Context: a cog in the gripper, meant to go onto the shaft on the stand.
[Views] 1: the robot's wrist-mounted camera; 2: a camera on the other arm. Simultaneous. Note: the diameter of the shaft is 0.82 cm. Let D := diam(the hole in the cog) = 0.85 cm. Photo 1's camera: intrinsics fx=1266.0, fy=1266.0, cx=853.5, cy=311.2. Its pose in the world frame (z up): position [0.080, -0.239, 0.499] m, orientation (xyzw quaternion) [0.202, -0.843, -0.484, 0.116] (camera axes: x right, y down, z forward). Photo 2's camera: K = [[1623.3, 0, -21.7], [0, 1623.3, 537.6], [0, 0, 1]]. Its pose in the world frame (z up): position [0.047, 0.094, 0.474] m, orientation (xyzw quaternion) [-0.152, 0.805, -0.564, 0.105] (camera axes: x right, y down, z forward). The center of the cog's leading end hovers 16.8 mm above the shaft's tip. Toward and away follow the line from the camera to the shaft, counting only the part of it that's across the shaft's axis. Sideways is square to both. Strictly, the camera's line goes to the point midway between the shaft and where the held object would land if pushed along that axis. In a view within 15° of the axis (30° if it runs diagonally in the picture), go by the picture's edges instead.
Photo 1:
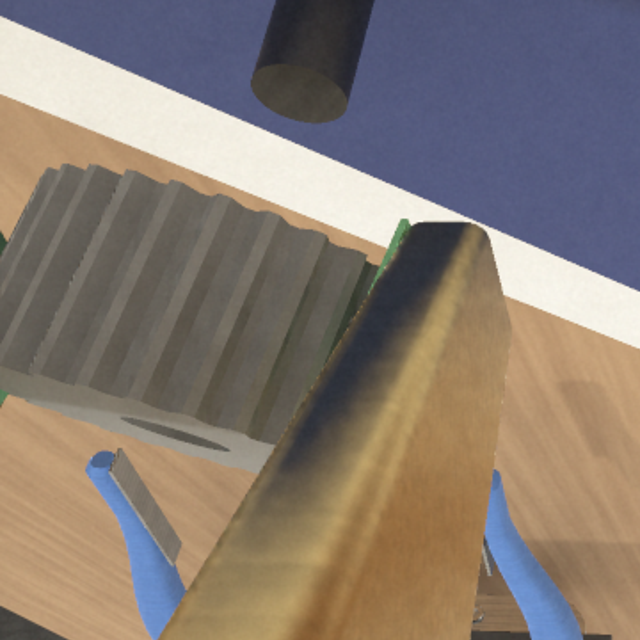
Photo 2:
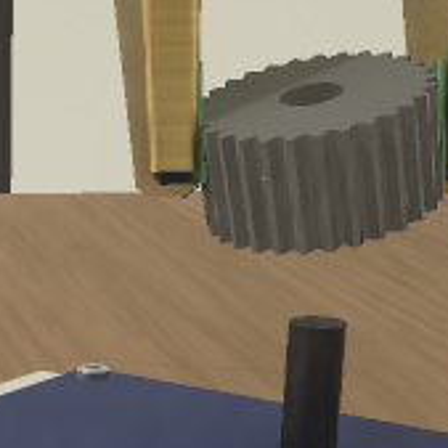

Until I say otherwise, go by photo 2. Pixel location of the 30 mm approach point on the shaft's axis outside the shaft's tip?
(333, 105)
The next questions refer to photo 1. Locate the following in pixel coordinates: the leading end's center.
(252, 257)
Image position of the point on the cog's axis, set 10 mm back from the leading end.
(205, 367)
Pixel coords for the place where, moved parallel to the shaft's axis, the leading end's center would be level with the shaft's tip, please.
(296, 102)
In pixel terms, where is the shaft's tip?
(299, 94)
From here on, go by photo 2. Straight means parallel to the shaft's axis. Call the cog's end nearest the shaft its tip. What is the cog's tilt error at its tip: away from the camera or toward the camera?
The tip is off by 15° away from the camera.
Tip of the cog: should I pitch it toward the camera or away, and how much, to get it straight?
Toward, 15°
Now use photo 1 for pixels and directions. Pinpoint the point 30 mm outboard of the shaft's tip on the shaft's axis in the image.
(215, 390)
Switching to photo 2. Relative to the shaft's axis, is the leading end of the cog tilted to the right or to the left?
Right
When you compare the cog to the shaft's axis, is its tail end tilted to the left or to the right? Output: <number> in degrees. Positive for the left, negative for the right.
10
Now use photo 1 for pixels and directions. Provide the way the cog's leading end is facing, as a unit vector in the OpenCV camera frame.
[0.24, -0.92, 0.32]
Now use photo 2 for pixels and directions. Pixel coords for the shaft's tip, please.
(317, 322)
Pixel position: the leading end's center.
(324, 204)
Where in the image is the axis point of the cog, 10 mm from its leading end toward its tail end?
(316, 135)
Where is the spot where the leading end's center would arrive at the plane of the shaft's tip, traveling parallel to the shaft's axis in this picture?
(315, 323)
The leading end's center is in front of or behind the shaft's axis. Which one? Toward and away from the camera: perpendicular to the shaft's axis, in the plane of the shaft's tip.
In front
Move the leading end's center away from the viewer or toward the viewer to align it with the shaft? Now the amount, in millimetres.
Away, 1 mm
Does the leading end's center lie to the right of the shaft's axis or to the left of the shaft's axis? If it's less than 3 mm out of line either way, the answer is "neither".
neither
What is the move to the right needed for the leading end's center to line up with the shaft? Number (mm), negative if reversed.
0
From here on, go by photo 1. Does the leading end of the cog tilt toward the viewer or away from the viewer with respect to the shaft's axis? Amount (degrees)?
Toward, 16 degrees
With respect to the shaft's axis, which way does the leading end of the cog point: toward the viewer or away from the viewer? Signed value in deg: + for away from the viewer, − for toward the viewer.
-16
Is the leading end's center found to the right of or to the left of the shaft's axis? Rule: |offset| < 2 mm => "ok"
ok
